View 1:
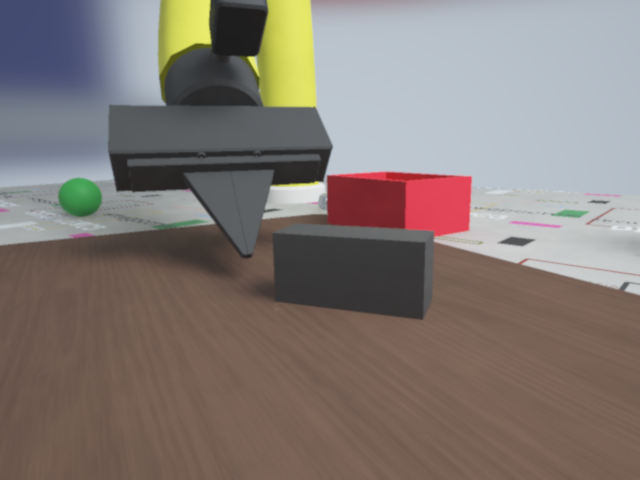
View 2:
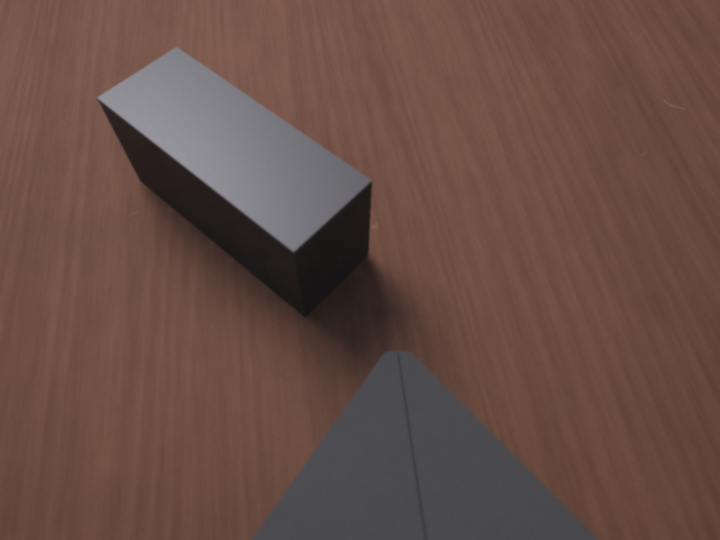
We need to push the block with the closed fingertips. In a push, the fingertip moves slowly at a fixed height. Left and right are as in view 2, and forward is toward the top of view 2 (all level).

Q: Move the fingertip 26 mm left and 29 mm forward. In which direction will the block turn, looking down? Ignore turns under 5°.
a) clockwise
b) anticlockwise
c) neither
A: c

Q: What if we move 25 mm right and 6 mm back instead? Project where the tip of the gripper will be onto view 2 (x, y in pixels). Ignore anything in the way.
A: (509, 385)

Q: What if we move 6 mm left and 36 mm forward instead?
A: (370, 229)
